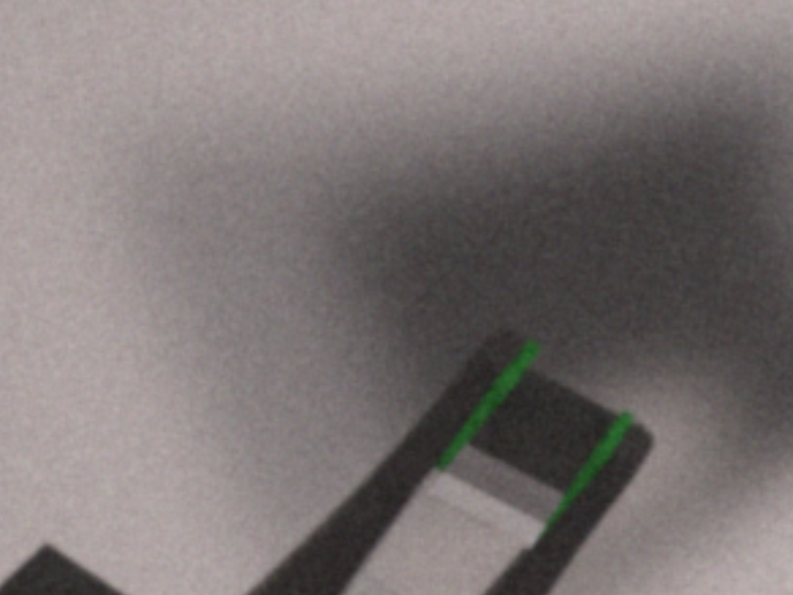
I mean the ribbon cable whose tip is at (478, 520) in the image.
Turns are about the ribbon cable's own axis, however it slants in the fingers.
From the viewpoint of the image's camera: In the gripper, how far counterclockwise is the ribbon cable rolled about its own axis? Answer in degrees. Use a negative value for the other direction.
13
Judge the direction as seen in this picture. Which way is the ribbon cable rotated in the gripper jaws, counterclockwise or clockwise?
counterclockwise
